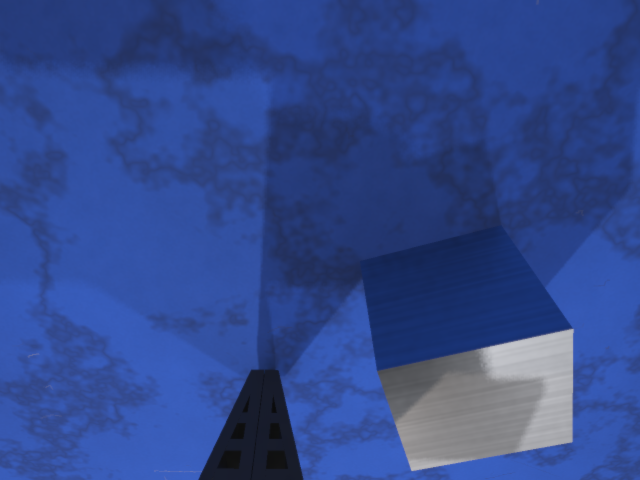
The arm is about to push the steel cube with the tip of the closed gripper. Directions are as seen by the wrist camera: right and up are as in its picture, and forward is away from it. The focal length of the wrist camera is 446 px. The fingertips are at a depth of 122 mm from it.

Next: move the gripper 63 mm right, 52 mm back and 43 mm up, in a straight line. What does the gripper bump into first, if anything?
The steel cube
